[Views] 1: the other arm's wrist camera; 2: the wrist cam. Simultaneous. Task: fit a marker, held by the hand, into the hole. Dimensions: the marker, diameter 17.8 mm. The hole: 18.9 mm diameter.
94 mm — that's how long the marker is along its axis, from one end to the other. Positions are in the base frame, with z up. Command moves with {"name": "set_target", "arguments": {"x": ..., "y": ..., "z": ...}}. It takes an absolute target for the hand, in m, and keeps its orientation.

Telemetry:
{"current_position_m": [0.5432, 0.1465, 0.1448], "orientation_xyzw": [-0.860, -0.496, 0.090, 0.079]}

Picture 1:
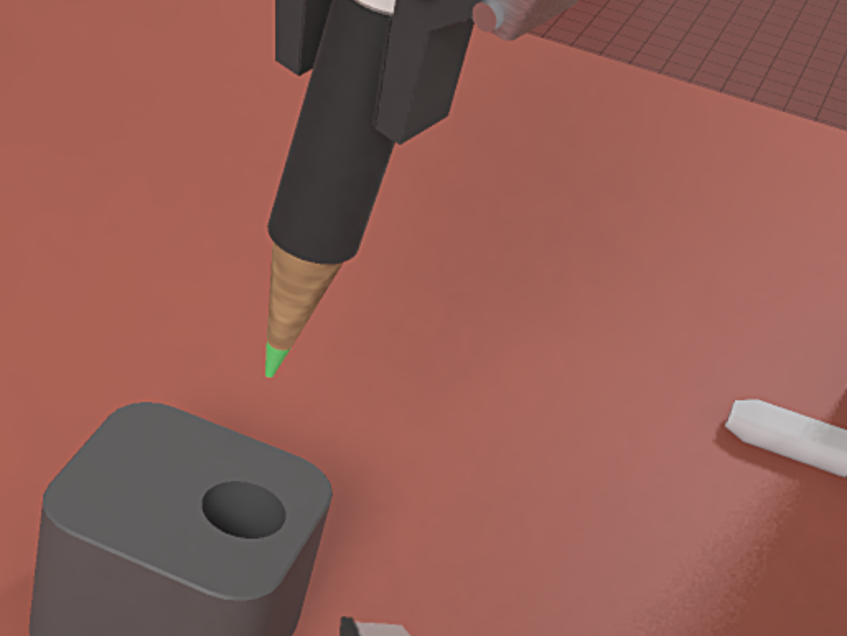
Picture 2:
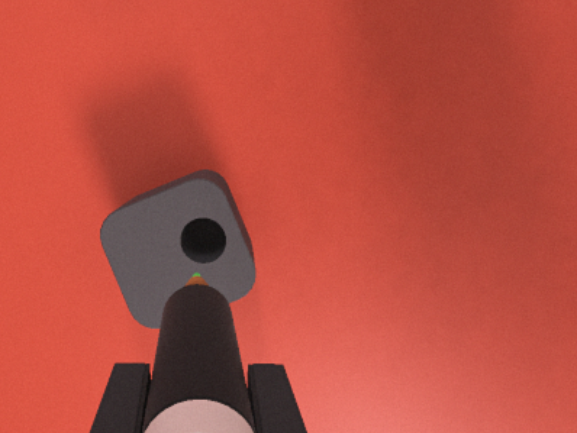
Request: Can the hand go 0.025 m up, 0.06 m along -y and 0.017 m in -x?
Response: {"name": "set_target", "arguments": {"x": 0.5262, "y": 0.0865, "z": 0.1698}}
